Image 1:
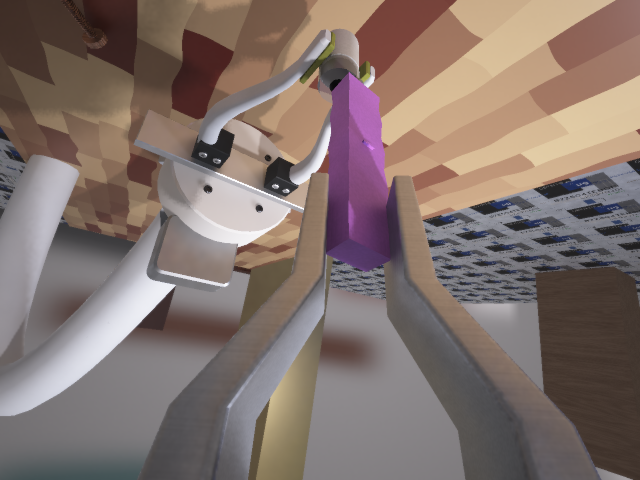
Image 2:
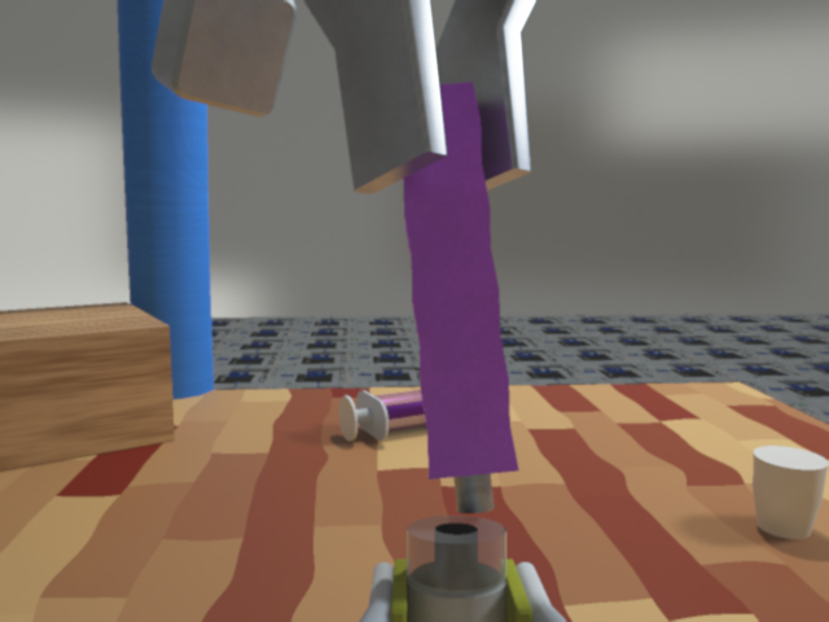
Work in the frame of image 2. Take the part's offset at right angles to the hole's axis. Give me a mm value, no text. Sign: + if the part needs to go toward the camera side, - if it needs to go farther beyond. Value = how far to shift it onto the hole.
6.1

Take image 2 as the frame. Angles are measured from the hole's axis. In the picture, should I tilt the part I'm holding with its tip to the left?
Yes

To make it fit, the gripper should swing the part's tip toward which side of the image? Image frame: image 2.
Left

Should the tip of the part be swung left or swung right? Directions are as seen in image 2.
It should be swung left.

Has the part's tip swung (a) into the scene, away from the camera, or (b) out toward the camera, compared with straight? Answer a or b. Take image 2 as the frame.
b

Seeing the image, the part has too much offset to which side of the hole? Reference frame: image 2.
The right
